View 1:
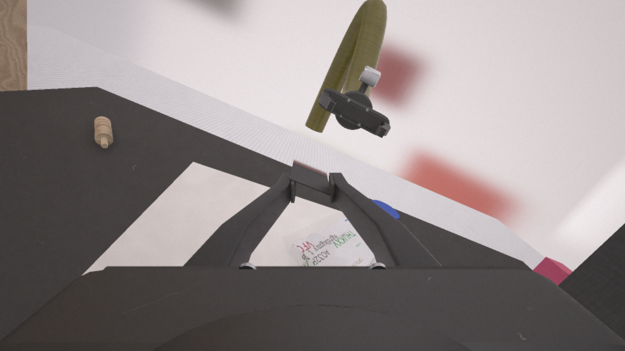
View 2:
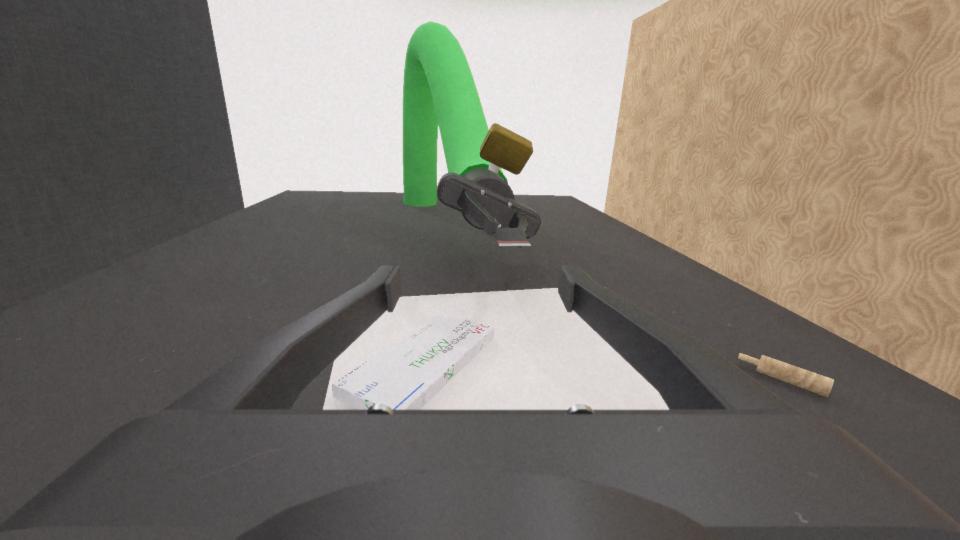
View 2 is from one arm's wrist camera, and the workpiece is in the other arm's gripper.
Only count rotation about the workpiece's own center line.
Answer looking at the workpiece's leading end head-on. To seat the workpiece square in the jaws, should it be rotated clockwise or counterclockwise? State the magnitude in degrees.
Clockwise, 23 degrees
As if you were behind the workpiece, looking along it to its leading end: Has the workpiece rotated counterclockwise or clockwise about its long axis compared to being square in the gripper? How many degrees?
Clockwise, 23 degrees
